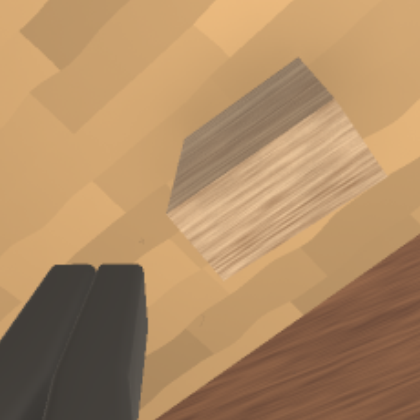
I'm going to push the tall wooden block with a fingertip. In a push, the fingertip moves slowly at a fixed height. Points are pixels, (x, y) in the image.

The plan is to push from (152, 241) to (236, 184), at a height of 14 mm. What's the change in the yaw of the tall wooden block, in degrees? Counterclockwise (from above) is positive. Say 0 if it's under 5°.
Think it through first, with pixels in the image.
In the image, it goes mostly right.
The center of mass is at (266, 154). Projected to the push's height, it's at (261, 134).
The push's line passes below the center of mass.
Pushing right, below the center of mass, turns it counterclockwise.
Answer: 23
